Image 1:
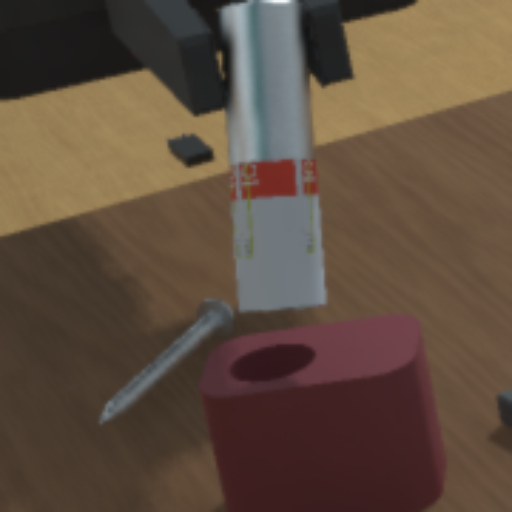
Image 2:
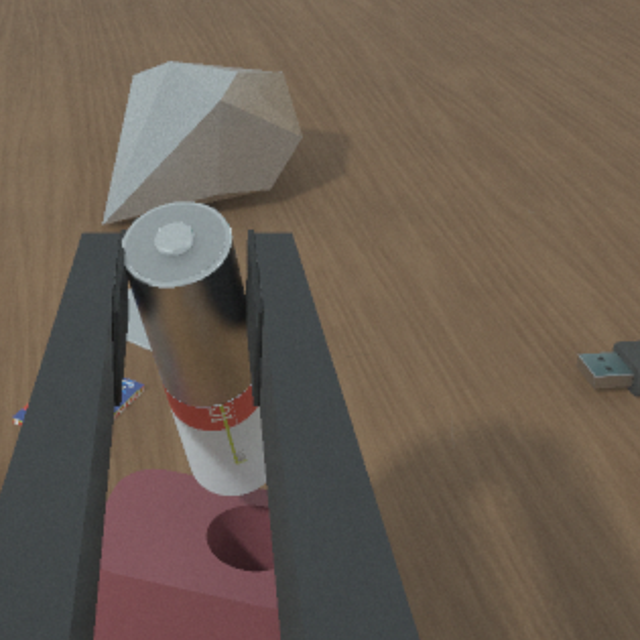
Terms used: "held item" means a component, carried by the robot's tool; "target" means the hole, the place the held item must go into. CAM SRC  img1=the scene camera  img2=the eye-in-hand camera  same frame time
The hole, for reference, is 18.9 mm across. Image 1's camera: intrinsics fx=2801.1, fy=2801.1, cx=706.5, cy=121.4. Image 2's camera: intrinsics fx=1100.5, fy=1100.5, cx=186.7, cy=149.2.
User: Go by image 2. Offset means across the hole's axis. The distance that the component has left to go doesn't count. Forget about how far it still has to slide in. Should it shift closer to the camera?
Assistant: Yes
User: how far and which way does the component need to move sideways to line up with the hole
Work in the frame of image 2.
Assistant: 4.2 mm right
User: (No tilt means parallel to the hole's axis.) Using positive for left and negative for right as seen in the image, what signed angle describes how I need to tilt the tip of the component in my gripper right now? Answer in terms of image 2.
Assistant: 9°
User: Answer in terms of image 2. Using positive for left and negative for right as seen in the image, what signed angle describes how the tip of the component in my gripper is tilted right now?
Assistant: -9°
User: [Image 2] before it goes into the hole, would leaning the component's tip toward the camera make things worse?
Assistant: no
